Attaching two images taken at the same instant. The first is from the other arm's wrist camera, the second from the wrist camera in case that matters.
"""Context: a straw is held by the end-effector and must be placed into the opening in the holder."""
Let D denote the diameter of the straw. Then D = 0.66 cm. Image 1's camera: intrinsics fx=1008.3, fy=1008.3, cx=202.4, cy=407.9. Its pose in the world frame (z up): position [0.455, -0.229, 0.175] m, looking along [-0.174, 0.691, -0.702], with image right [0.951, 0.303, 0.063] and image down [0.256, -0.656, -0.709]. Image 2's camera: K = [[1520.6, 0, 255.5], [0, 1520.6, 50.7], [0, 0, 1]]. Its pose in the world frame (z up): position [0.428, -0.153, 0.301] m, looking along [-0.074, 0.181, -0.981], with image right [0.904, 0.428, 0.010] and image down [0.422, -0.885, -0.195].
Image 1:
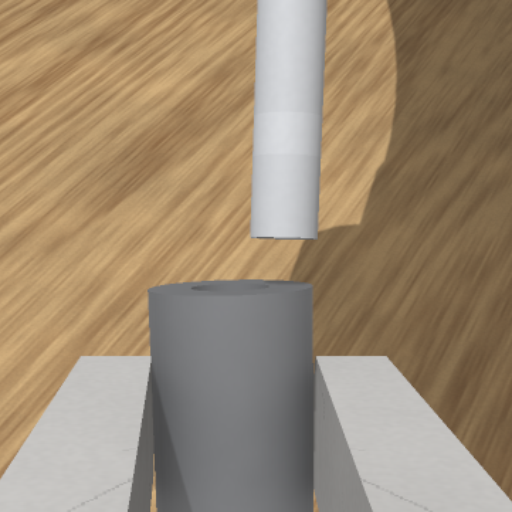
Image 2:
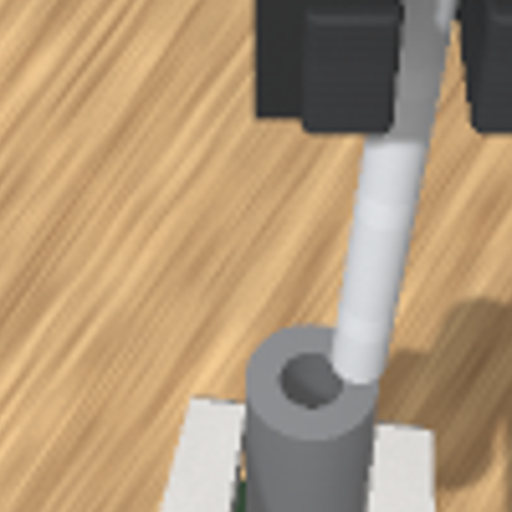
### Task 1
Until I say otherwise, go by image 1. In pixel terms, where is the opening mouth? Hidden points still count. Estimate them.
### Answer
x=230, y=287

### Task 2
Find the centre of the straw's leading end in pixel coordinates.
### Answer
x=283, y=238

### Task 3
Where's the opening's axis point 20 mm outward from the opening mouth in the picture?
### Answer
x=225, y=72

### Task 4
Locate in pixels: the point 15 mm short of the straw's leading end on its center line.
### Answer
x=289, y=79

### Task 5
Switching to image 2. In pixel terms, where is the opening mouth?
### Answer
x=311, y=380

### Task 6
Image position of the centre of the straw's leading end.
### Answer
x=358, y=360

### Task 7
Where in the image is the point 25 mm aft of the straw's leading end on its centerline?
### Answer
x=383, y=218

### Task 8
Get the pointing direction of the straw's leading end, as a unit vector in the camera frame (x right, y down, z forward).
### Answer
[-0.06, 0.74, 0.67]

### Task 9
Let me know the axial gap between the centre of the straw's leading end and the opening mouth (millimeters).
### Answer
4.5

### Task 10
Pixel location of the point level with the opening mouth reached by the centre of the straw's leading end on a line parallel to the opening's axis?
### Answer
x=356, y=380

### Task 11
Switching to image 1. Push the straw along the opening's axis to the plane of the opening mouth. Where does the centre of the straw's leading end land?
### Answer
x=284, y=285

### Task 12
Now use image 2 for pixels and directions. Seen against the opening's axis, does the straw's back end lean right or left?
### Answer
right

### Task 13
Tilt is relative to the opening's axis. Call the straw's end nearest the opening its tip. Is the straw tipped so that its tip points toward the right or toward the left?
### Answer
Its tip points toward the left.

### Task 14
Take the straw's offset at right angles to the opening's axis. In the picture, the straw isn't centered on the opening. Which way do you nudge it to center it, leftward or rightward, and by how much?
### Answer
Leftward, 5.4 mm

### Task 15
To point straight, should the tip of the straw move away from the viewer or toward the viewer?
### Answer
away

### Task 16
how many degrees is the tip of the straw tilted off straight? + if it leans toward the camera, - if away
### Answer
+4°

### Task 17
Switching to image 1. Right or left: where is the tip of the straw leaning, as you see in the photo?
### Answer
left

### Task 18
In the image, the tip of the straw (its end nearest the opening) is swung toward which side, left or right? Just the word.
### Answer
left
